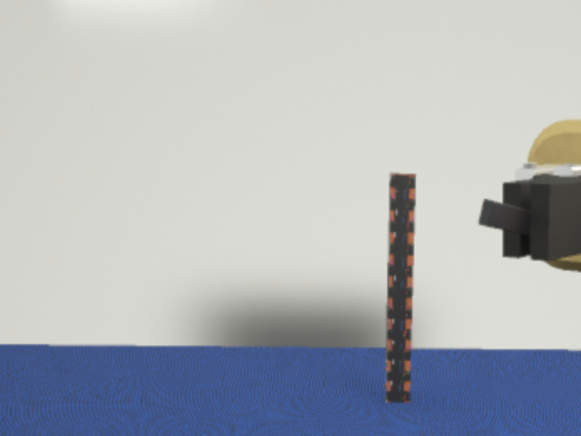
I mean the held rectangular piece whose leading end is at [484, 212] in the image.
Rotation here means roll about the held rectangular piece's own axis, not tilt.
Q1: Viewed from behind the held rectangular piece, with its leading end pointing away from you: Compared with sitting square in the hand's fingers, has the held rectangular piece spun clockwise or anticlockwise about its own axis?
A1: Anticlockwise
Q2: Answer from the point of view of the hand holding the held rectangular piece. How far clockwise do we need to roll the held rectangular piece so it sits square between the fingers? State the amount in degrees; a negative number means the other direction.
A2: 7
